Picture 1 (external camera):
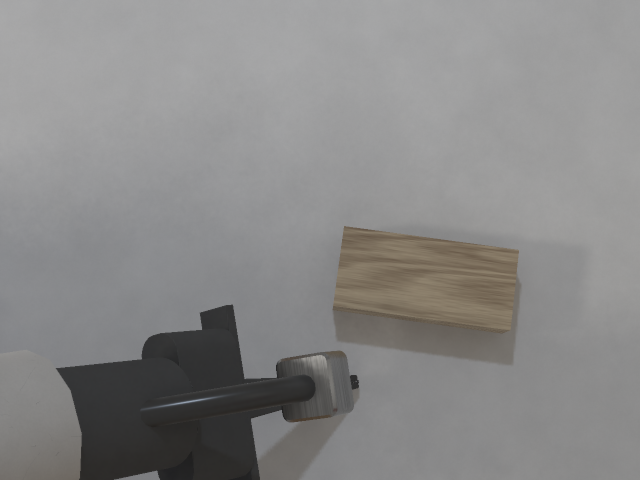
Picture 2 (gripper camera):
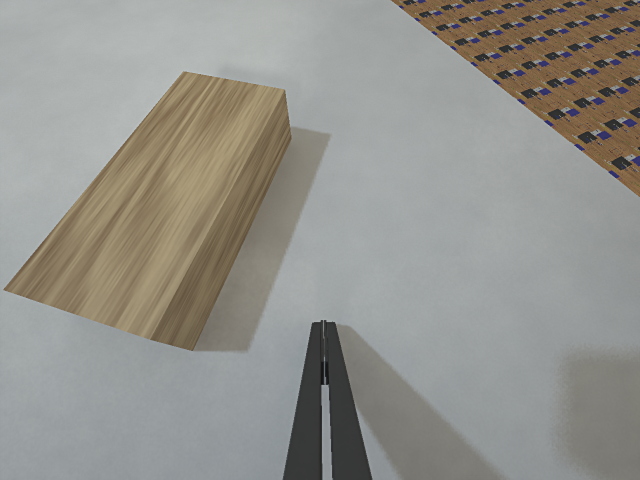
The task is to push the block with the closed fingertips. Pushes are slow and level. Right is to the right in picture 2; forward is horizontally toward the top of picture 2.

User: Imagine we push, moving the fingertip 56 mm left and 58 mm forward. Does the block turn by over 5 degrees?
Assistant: No.
